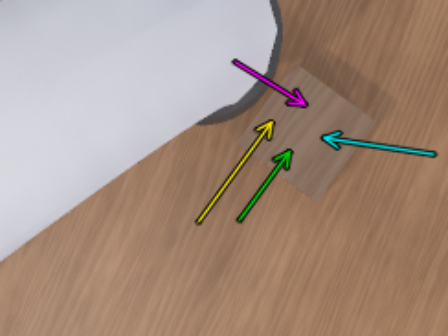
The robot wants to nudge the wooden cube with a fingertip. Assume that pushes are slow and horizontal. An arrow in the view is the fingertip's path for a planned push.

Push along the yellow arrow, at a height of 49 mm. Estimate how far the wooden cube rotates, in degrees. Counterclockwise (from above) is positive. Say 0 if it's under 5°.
-23
